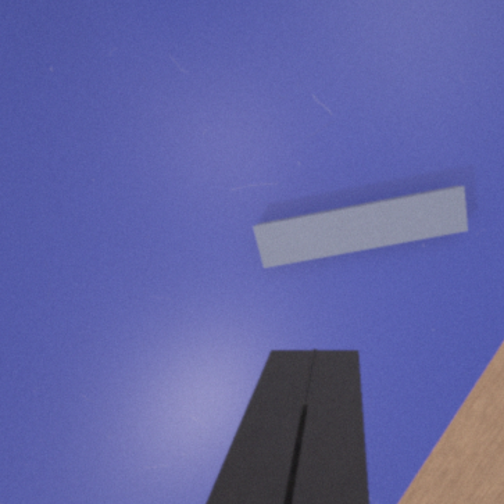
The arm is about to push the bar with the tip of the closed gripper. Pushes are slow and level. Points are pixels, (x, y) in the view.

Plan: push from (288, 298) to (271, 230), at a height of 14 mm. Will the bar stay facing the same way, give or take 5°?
No.
